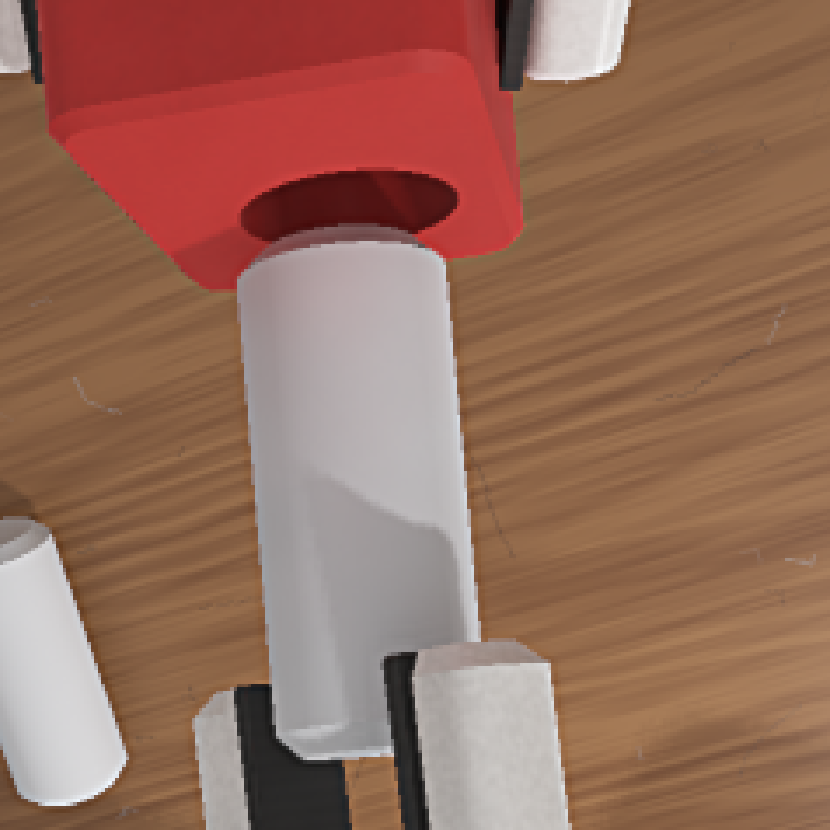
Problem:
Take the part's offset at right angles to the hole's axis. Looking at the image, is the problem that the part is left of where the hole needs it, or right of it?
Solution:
It's left of it.

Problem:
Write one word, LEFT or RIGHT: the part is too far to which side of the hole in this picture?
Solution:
LEFT

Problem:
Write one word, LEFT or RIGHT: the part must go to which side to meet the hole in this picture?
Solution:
RIGHT

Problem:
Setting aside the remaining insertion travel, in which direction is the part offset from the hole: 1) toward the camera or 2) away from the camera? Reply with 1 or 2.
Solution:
2
